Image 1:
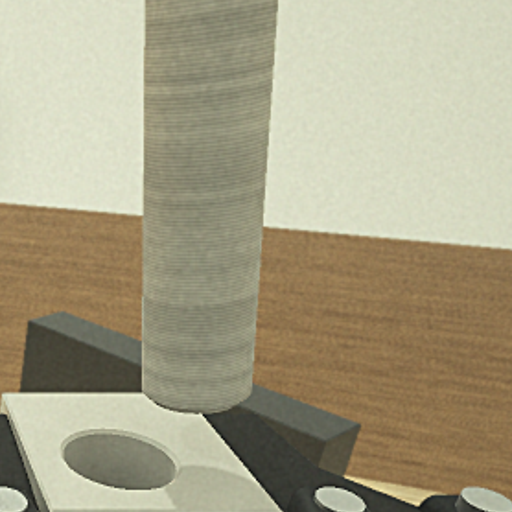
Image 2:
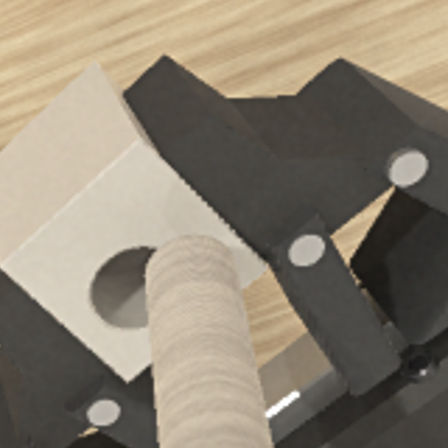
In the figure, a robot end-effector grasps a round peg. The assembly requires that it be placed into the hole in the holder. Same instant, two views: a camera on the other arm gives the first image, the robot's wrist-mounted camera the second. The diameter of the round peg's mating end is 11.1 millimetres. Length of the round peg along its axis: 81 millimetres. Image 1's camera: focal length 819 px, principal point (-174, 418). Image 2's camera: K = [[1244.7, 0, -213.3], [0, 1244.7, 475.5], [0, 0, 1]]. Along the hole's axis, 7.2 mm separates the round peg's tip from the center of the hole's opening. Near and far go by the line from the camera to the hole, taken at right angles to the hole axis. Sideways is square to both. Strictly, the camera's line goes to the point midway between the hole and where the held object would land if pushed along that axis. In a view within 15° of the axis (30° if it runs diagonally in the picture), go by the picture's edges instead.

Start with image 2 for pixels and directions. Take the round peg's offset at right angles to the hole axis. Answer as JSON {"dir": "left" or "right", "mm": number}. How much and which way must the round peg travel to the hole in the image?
{"dir": "left", "mm": 6.9}

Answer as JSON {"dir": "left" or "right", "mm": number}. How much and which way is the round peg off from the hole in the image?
{"dir": "right", "mm": 6.9}

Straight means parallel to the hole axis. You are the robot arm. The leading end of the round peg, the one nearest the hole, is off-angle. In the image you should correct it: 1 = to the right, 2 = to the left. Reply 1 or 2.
2

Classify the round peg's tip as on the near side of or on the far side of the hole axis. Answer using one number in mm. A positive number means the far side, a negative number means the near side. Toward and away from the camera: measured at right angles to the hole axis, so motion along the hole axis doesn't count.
-3.4

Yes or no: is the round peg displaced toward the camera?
Yes
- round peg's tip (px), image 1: (195, 395)
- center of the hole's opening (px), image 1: (119, 457)
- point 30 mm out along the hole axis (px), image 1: (173, 192)
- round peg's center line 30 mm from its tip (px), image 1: (205, 112)
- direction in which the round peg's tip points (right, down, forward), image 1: [0.15, 0.90, 0.42]
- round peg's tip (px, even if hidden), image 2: (189, 270)
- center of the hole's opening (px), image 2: (137, 290)
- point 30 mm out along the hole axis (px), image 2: (192, 408)
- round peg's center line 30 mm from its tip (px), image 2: (209, 405)
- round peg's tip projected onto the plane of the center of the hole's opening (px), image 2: (176, 246)
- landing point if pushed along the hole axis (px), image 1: (181, 451)

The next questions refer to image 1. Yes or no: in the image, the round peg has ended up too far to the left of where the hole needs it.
No

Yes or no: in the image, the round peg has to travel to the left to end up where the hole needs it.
Yes
